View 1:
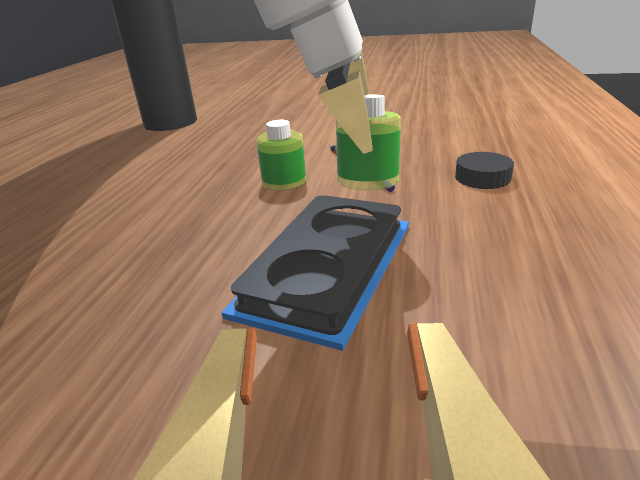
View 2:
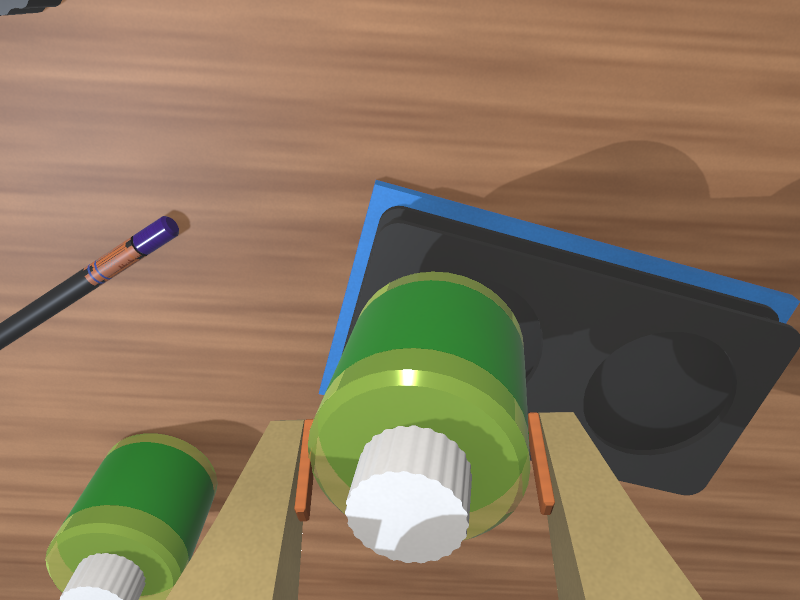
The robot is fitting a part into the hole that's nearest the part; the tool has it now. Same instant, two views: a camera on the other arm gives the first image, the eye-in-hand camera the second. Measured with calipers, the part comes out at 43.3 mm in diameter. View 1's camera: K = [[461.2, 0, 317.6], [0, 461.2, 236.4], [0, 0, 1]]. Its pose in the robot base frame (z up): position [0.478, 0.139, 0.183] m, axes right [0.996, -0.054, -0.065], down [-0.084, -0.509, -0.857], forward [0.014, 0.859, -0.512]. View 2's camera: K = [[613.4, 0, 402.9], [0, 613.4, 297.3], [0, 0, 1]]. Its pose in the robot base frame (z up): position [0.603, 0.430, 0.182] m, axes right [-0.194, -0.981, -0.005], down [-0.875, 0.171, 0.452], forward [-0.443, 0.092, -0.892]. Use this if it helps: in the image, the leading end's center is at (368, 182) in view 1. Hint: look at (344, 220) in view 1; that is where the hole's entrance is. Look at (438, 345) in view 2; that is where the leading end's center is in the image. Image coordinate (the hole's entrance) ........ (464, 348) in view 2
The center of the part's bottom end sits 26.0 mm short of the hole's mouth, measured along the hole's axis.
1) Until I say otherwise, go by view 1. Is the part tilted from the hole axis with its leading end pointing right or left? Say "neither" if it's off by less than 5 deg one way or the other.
neither

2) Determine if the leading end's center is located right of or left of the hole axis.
Right

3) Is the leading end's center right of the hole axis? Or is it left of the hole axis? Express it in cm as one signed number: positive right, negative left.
1.78

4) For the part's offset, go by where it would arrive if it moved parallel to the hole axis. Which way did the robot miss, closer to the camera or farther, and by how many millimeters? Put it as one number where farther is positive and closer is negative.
+8.2 mm

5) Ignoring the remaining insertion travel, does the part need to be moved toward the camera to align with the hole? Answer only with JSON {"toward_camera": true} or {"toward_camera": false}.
{"toward_camera": true}

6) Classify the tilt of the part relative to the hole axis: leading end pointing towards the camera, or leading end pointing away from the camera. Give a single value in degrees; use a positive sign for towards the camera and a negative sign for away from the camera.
8.1

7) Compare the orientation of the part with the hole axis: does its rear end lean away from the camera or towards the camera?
Away
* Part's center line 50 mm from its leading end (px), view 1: (368, 110)
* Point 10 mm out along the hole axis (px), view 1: (343, 208)
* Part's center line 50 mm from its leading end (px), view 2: (412, 483)
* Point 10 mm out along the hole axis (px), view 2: (467, 366)
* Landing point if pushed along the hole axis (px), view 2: (434, 299)
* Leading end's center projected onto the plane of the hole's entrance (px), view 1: (368, 214)

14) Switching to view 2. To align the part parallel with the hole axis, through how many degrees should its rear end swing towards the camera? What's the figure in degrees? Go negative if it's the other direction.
-1.3
